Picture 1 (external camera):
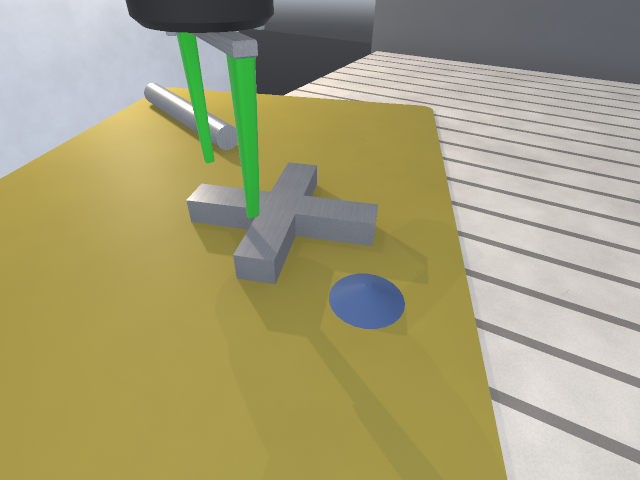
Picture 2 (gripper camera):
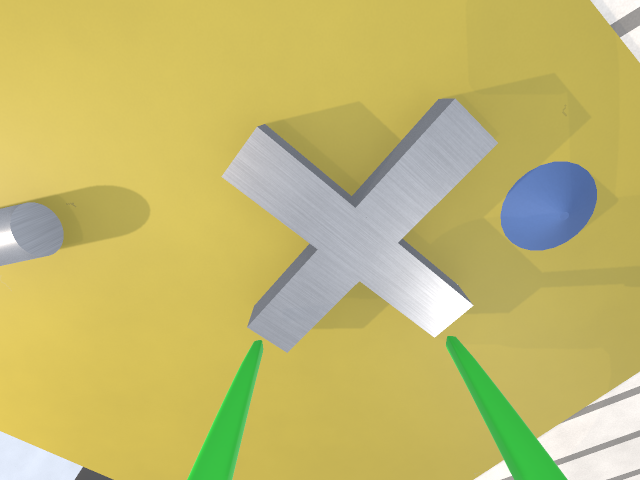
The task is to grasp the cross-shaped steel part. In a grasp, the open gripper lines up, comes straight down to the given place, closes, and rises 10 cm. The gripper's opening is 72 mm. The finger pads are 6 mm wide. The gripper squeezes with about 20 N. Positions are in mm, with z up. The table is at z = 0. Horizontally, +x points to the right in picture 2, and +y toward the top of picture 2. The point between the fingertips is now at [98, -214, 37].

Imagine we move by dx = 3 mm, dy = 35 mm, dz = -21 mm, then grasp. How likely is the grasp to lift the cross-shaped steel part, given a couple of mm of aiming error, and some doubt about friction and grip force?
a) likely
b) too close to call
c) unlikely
b

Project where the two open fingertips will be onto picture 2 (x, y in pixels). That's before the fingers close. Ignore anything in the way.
[272, 242] and [447, 237]
